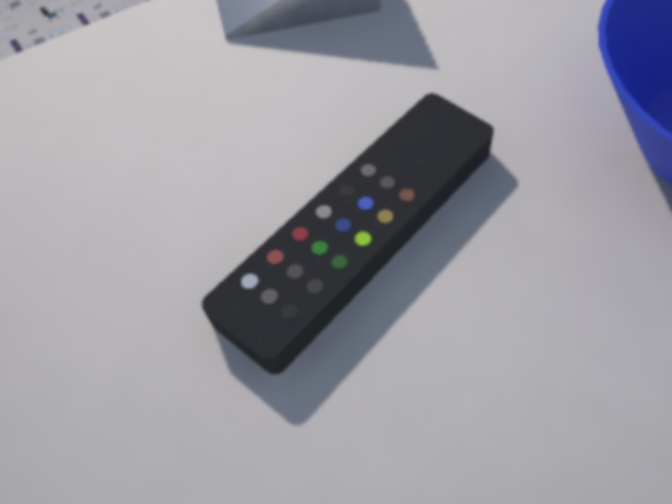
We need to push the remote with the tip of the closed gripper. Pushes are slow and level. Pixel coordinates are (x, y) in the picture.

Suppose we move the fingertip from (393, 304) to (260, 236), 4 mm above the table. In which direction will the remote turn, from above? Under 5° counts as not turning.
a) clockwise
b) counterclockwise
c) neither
a

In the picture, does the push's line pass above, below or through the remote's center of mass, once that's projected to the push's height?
Below it

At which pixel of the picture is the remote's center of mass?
(361, 219)
